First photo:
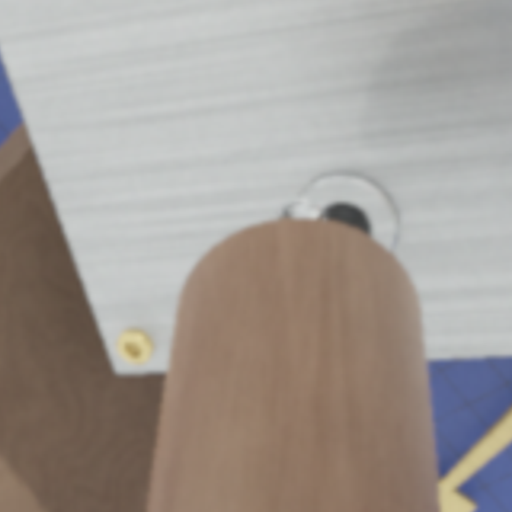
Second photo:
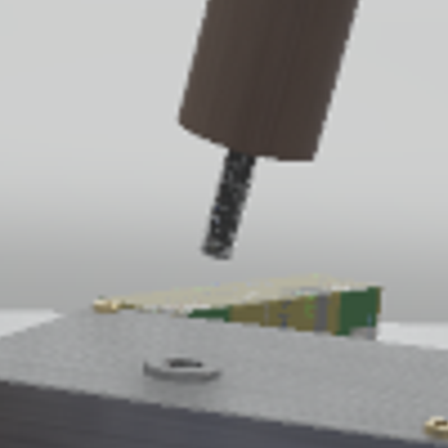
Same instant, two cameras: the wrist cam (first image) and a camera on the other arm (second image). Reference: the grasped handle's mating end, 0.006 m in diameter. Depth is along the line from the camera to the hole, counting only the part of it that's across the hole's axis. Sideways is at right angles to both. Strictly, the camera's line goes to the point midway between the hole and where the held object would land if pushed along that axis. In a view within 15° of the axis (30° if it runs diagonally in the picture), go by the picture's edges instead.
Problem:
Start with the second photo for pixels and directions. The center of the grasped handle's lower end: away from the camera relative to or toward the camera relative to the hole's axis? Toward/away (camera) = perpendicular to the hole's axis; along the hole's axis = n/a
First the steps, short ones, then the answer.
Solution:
The second photo: tip at (215, 254), hole at (183, 363)
The first photo: tip at (300, 221), hole at (343, 228)
Let g be the gap along the axis, d the offset away from the second photo's camera, and s the offset to the right in the second photo
s ≈ 4.6 mm
In the second photo it looks 19.6 mm out along the axis: 0.98 g + 0.21 d = 19.6
In the first photo it looks -4.8 mm across the axis (right is positive): -0.8 d + 0.6 s = -4.8
Solving: g = 18.0 mm, d = 9.4 mm
Answer: Away
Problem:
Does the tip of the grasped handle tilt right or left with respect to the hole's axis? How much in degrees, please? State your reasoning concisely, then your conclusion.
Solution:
Tip at (215, 254)
30 mm back along its center line: (260, 87)
If it were straight, that would be at (227, 79)
The difference has a component of 33.1 px right
At about 5.83 px/mm, that's 33.1 / 5.83 = 5.7 mm
Its rear end leans asin(5.7 / 30) = 11° that way, so its tip points left
Answer: 11° left
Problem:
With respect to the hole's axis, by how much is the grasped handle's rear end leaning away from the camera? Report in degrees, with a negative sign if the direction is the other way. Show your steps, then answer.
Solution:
If it were straight, the grasped handle would be seen about 82° from end-on
It's seen about 74° from end-on
Its rear end leans 82 - 74 = 8° toward the camera, so its tip points away from the camera
Answer: -8
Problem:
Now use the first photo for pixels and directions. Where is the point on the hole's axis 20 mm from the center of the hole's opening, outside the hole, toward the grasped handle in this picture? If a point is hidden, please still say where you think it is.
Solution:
(306, 309)
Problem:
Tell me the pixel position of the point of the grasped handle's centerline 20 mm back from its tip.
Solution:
(298, 320)
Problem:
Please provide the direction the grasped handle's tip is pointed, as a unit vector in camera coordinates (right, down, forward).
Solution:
[0.04, -0.68, 0.74]
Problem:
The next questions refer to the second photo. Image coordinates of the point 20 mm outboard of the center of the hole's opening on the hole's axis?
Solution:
(190, 249)
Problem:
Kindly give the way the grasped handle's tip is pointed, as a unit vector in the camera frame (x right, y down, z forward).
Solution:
[-0.23, 0.86, 0.46]
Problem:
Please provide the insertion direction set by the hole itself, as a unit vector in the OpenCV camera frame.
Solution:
[-0.05, 0.94, 0.33]
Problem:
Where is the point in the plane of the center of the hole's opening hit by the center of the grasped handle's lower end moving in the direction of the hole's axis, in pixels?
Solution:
(209, 354)
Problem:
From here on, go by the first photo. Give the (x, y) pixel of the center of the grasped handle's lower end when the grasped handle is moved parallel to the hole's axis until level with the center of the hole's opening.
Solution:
(336, 152)
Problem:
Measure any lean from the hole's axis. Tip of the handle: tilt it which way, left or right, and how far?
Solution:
13° to the right
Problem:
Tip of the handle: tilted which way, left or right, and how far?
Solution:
13° to the left
